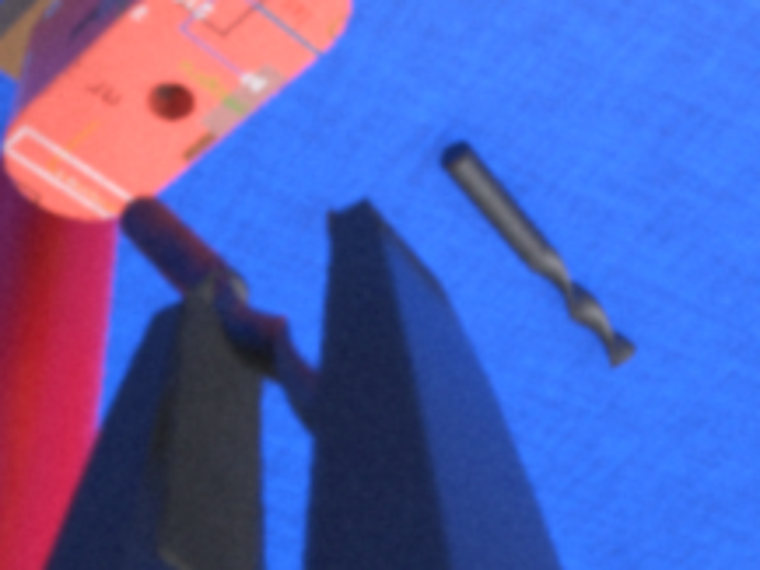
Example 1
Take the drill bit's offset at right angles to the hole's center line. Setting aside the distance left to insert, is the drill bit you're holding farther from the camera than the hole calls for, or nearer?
Farther
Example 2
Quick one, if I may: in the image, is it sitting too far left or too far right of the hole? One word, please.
left
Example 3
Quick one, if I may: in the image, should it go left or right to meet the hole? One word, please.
right
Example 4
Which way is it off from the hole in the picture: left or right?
Left
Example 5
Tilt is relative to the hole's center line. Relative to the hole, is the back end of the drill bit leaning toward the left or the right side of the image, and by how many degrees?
Toward the right side, 20 degrees
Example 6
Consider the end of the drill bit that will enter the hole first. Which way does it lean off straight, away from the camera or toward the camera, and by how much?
Away from the camera, 25°
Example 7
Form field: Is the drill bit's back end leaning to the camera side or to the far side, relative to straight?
The back end leans 25° to the camera side.
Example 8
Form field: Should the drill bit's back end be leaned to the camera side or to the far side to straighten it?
The back end should be leaned 25° to the far side.
